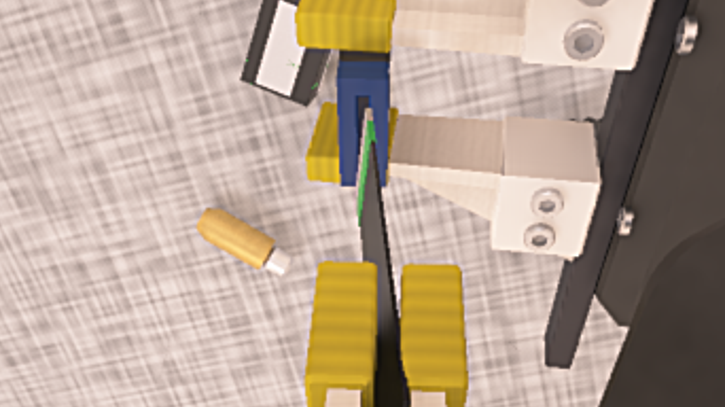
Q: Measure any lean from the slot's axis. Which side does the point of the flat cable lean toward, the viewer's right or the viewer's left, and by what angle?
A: The viewer's left, 4.7°
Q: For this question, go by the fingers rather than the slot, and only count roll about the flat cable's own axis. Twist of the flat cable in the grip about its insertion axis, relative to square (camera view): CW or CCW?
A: CW
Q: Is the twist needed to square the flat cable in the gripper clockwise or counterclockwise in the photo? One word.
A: counterclockwise
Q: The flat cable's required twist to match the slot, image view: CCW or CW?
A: CCW
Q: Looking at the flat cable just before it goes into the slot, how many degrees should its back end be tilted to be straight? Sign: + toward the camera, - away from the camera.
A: -9.1°
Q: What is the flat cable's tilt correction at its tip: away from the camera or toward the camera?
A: The tip needs 9.1° toward the camera.
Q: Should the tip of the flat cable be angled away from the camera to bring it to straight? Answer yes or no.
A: no
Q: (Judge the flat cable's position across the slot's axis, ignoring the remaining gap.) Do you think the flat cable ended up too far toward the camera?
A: Yes
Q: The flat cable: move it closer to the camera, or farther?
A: Farther
